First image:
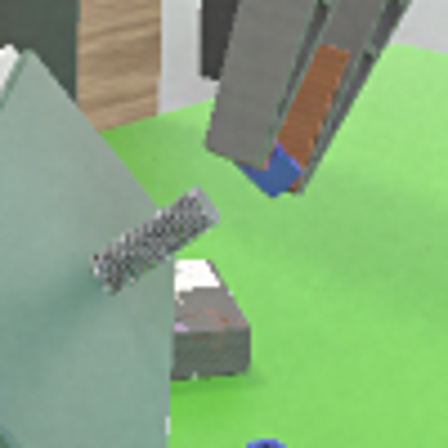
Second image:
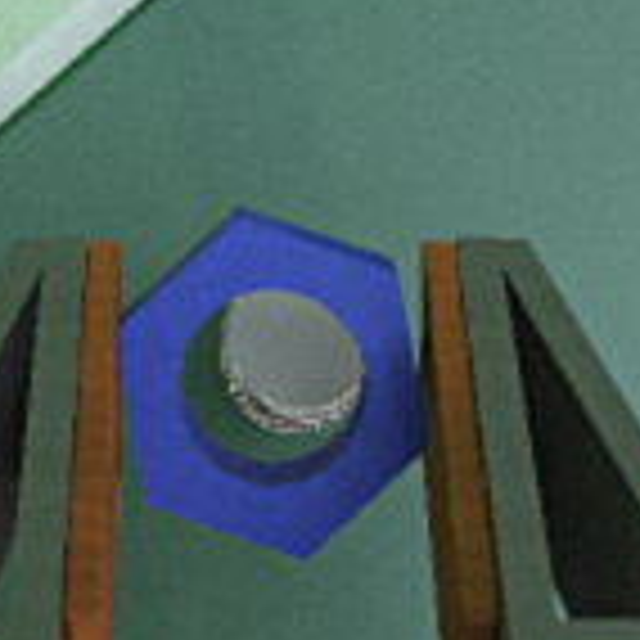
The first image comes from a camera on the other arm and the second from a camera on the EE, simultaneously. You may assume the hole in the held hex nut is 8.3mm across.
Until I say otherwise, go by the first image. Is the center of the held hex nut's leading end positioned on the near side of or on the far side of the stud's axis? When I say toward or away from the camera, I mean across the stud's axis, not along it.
far side
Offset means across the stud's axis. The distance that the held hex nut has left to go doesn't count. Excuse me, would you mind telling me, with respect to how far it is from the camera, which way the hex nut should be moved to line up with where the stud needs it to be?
Nearer the camera
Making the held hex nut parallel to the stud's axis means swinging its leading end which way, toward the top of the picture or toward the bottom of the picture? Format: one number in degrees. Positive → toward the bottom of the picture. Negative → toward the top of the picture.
-9
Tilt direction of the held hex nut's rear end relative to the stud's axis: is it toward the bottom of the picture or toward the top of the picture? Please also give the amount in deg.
up, 9°
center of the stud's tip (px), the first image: (207,204)
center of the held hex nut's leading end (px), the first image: (244,169)
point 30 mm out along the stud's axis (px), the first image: (354,104)
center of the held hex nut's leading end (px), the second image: (271,367)
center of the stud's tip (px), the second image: (303,330)
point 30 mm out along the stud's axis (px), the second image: (320,278)
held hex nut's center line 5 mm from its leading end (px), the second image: (272,382)
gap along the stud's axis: 8.2 mm
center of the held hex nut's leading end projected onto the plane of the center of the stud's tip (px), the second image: (269,377)
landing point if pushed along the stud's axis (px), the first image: (205,196)
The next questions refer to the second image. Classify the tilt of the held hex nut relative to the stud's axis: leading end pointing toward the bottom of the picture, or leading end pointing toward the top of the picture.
up
